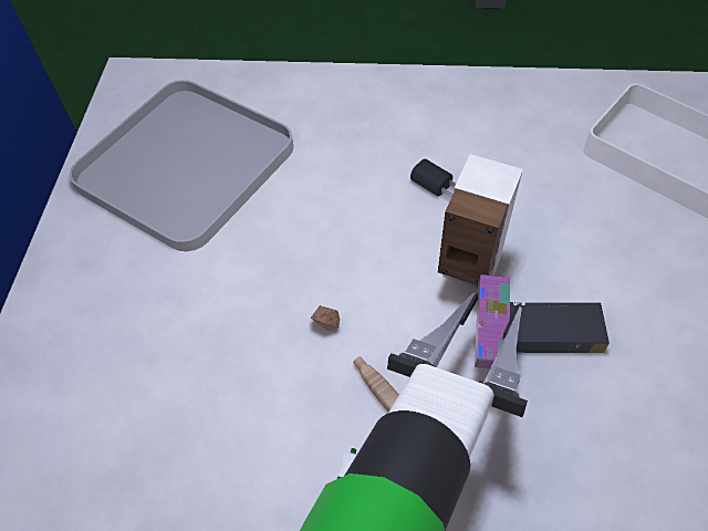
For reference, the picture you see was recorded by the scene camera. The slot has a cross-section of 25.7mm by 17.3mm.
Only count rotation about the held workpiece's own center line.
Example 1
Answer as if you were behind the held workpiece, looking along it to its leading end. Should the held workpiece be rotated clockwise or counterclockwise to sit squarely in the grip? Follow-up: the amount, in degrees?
counterclockwise, 7 deg
